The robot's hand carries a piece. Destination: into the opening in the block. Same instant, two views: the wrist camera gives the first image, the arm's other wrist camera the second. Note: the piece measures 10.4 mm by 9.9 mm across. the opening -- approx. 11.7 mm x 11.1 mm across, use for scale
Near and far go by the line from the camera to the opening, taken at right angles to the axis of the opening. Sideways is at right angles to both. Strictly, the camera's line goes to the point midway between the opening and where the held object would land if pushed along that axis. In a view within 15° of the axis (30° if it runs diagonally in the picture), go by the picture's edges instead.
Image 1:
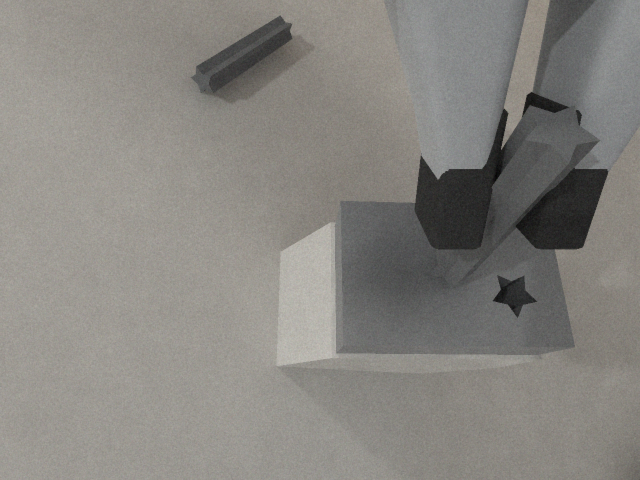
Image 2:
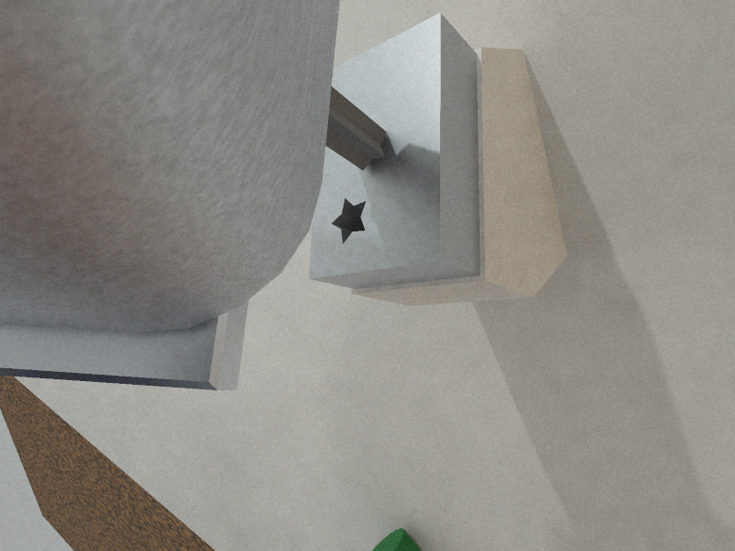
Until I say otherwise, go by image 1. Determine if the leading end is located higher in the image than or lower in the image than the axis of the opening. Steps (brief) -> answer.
Leading end at (449, 268), opening at (513, 294)
Gap along the axis ≈ 0.6 mm
Pushed straight in, it lands at (448, 269)
Its miss has a component of 24.0 px up in the image
Scale that way ≈ 3.84 px/mm
Offset = 24.0 / 3.84 = 6.2 mm
Final answer: Higher
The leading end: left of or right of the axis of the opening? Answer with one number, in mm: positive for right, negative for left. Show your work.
Leading end at (449, 268), opening at (513, 294)
Gap along the axis ≈ 0.6 mm
Pushed straight in, it lands at (448, 269)
Its miss has a component of 61.5 px left
Scale that way ≈ 3.84 px/mm
Offset = 61.5 / 3.84 = 16.0 mm
Final answer: -16.0
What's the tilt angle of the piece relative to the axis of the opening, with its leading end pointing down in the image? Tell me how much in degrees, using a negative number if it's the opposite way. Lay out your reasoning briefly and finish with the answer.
Leading end at (449, 268)
50 mm back along its center line: (543, 150)
If it were straight, that would be at (567, 166)
The difference has a component of 16.8 px up in the image
At about 6.04 px/mm, that's 16.8 / 6.04 = 2.8 mm
Its back end leans asin(2.8 / 50) = 3° that way, so its leading end points down in the image
Final answer: 3
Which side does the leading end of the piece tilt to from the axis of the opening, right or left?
Right
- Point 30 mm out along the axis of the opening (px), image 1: (590, 255)
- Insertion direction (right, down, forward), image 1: [-0.06, 0.36, 0.93]
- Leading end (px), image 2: (370, 149)
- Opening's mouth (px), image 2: (349, 219)
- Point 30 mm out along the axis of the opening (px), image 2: (244, 179)
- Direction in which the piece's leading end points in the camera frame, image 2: [0.59, 0.23, 0.77]
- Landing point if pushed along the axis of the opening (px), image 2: (372, 150)
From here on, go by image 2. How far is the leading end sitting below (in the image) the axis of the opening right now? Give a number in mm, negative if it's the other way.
-16.9
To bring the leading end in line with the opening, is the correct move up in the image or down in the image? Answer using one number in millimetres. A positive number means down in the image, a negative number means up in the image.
16.9
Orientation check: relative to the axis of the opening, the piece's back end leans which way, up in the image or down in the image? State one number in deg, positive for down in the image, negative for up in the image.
-5
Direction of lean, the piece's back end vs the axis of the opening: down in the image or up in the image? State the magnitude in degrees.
5° up
